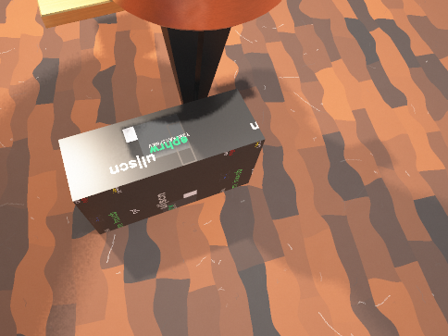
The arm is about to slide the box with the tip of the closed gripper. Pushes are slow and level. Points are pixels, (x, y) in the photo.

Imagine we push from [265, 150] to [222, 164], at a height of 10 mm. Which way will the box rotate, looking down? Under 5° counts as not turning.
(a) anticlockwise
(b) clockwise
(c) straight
c
